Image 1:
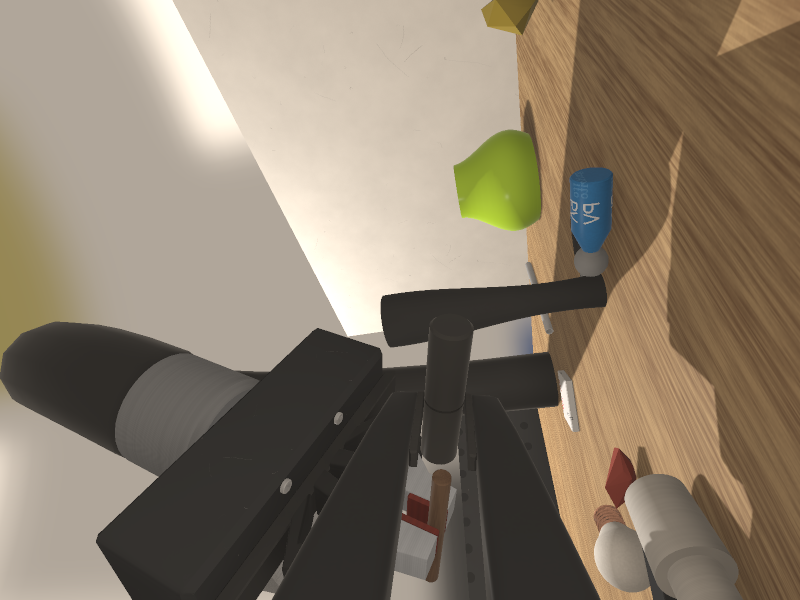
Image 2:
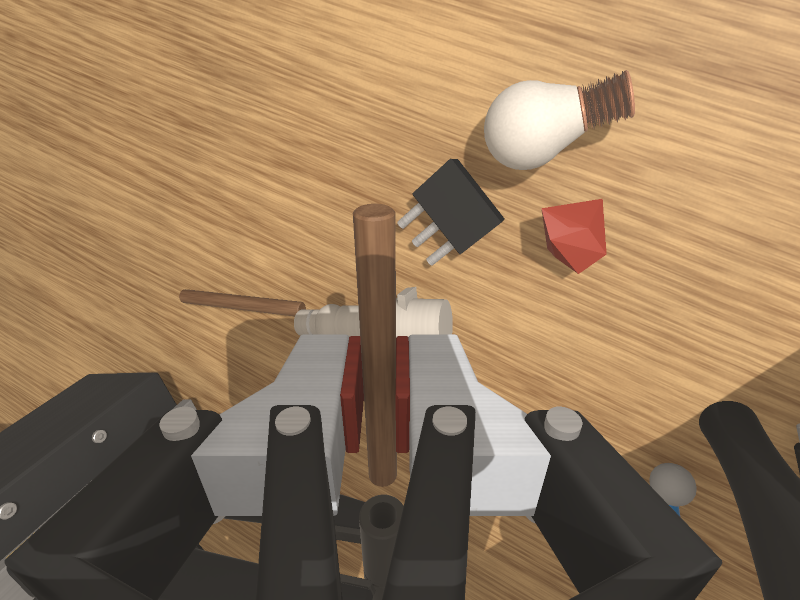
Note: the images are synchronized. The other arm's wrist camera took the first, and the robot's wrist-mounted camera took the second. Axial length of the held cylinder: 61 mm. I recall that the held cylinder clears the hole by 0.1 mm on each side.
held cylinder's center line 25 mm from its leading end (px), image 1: x=436, y=521
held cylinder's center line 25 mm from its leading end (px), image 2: x=380, y=392
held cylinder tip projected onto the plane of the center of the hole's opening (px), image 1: x=444, y=452
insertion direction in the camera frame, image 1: [0.02, -0.83, -0.55]
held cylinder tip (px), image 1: x=442, y=476
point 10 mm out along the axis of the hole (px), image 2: x=381, y=488

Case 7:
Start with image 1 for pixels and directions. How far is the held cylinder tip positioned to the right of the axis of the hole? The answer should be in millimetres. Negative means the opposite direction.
1.9

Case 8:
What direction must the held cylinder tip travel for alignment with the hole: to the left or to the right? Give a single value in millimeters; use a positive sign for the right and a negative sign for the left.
-1.9
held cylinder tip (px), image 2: x=382, y=475
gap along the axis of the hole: 12.0 mm
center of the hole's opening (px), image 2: x=382, y=515
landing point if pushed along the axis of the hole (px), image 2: x=383, y=507
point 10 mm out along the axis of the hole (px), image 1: x=436, y=470
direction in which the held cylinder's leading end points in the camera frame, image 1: [0.02, -0.83, -0.55]
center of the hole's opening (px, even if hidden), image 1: x=438, y=450

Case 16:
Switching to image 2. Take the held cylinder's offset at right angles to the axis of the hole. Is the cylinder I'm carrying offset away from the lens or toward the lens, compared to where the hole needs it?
It's offset away from the lens.

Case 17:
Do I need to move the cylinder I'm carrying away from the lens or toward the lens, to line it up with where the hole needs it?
I need to move it toward the lens.
